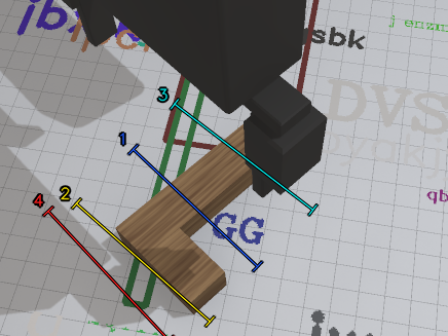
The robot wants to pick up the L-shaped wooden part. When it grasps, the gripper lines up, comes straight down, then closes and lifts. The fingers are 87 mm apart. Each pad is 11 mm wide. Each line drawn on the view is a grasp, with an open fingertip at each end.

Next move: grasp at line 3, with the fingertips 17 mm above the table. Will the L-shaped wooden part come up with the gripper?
No
